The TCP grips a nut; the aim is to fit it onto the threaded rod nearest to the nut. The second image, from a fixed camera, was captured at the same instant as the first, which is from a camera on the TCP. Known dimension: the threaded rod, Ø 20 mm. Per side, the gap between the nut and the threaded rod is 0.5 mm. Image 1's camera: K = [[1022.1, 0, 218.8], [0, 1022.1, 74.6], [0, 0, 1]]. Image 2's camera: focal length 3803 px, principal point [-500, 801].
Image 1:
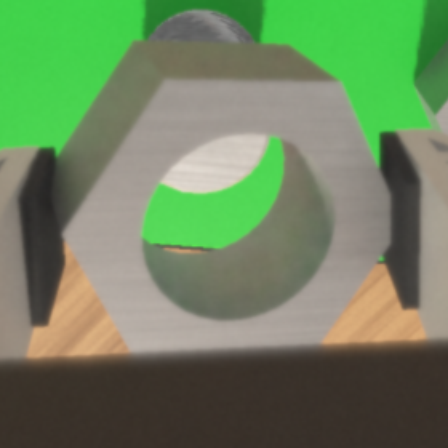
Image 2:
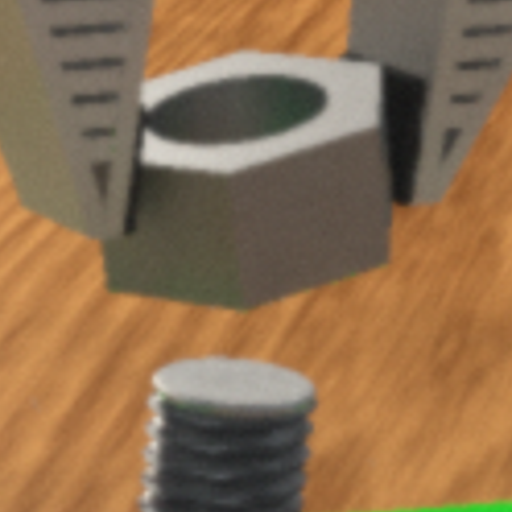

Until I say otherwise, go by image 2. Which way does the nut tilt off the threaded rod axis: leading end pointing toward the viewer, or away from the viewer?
Away
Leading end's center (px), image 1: [200, 172]
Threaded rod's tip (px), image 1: [200, 128]
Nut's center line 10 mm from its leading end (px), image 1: [222, 203]
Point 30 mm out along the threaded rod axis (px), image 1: [199, 220]
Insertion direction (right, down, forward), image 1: [-0.02, -0.28, 0.96]
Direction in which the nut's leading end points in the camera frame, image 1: [-0.26, -0.26, 0.93]
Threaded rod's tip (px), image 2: [234, 381]
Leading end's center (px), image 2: [250, 246]
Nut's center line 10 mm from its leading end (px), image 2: [241, 166]
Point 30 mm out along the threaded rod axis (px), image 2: [263, 131]
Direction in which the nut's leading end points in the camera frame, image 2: [0.20, 0.85, 0.49]
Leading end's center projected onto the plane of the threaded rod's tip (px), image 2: [235, 381]
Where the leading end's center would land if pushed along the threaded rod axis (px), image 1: [200, 127]
